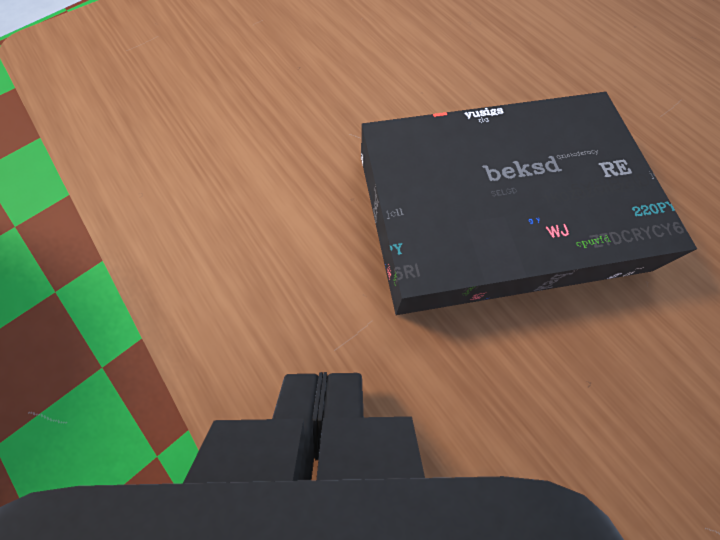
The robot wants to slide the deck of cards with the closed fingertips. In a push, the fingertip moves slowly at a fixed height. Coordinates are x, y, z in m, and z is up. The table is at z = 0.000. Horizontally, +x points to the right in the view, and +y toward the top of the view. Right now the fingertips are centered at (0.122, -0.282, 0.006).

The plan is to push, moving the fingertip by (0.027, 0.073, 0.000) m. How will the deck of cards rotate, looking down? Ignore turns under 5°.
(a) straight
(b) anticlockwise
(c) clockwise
c

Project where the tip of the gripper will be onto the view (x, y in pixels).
(400, 193)

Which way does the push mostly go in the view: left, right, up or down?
up

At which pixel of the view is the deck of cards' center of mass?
(506, 197)

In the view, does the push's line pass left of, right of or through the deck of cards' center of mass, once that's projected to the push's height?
Left of it

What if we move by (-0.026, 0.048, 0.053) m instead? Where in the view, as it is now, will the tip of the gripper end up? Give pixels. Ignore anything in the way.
(197, 151)

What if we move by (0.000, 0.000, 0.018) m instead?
(318, 385)

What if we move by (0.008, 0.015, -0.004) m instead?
(351, 343)

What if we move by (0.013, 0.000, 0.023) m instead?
(367, 383)
